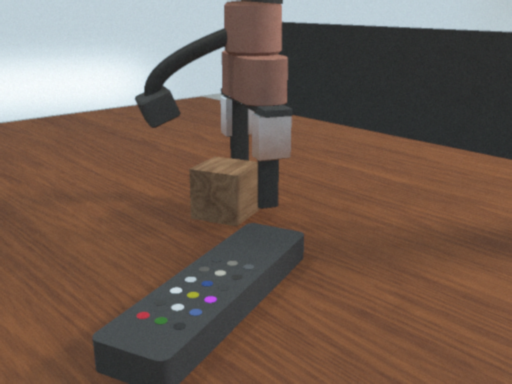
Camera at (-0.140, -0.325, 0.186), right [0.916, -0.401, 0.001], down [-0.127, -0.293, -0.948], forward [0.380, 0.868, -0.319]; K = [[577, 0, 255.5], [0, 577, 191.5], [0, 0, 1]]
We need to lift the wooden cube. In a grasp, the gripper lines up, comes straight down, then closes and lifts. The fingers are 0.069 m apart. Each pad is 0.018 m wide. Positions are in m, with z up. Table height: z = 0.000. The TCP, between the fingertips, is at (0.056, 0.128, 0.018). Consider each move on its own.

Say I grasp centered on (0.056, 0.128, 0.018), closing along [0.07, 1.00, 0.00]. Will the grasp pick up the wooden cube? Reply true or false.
false

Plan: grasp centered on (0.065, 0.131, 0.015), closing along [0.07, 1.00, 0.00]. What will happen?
It slips out as the fingers close.

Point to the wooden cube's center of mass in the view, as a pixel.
(225, 190)

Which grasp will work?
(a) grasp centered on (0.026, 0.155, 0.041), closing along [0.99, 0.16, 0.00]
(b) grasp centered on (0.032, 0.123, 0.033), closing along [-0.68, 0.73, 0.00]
(b)

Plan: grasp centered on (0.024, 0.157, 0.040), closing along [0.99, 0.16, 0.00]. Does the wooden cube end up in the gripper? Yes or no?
No
